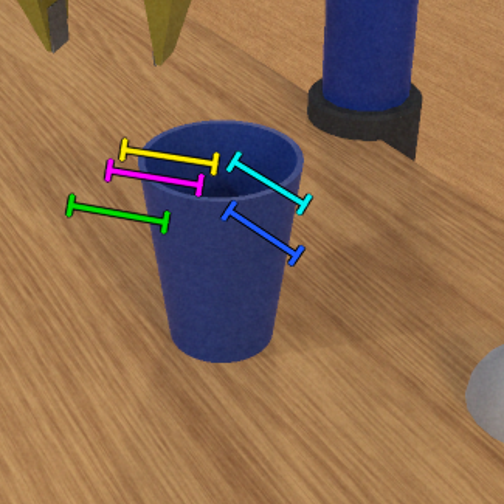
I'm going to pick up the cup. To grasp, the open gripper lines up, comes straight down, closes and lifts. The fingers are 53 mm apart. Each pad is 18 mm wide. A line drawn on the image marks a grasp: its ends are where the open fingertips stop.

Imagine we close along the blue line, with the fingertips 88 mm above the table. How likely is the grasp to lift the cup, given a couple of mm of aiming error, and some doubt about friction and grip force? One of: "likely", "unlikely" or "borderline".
likely
